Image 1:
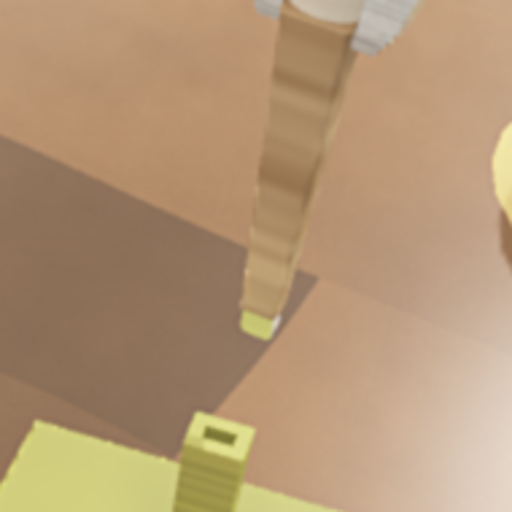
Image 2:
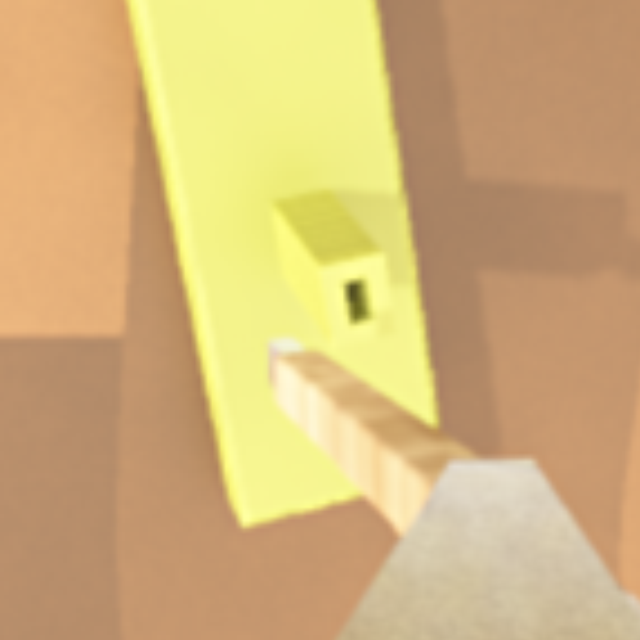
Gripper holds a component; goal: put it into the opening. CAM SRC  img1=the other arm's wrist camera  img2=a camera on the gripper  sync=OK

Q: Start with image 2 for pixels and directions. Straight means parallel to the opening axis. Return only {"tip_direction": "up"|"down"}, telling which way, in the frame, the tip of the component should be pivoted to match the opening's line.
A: {"tip_direction": "up"}
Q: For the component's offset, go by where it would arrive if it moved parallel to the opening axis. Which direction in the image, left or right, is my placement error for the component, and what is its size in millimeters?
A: Left, 9 mm
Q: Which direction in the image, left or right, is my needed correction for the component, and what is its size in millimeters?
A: Right, 9 mm
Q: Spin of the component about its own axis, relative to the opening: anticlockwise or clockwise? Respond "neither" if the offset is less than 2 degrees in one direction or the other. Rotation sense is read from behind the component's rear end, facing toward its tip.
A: Clockwise
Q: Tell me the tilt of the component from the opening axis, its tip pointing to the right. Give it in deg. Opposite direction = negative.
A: -8
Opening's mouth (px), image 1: (219, 435)
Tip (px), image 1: (257, 331)
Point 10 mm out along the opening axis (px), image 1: (232, 369)
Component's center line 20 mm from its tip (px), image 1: (287, 190)
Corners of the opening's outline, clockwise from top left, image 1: (206, 425), (238, 434), (233, 447), (200, 437)
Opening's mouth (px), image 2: (358, 301)
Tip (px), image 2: (276, 358)
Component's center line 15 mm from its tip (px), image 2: (355, 424)
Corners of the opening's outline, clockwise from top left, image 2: (342, 282), (367, 276), (374, 320), (349, 326)
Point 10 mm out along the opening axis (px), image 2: (392, 346)
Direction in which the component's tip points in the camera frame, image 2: [-0.45, -0.39, 0.80]
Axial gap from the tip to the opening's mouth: 8 mm
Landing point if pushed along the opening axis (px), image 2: (251, 318)
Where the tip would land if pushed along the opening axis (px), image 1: (245, 387)
